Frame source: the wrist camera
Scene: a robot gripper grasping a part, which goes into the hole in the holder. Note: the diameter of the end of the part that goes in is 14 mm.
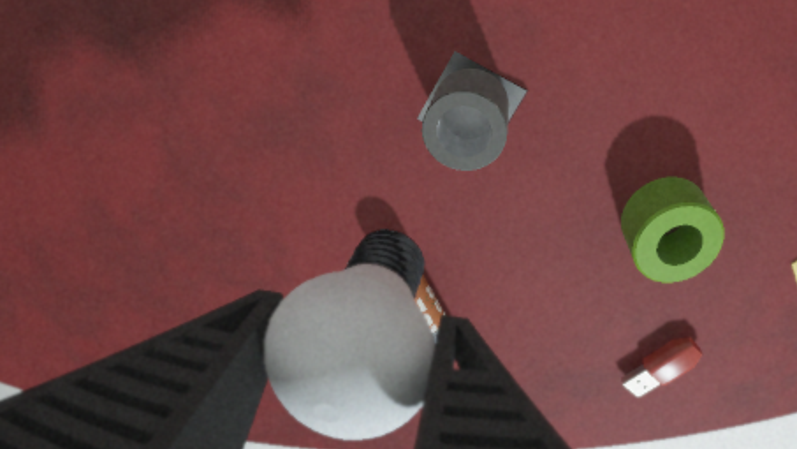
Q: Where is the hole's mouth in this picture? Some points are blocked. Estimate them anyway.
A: (464, 132)
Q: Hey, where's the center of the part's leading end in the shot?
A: (390, 258)
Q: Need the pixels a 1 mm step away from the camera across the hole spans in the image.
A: 3.4
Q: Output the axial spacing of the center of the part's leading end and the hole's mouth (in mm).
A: 53.6 mm
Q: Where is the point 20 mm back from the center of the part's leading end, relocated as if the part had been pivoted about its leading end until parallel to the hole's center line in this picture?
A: (367, 321)
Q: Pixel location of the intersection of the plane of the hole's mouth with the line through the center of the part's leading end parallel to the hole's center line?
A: (429, 153)
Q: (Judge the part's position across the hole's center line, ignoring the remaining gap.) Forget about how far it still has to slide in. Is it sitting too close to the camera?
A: No
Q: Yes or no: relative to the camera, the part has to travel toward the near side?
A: Yes
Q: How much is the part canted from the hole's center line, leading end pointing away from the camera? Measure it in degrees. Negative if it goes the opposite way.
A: 1.9
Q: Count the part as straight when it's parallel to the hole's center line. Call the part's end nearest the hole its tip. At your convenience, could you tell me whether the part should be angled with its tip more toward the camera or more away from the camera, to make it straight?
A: Toward
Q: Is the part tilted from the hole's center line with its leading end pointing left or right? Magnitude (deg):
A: Right, 1.3 degrees
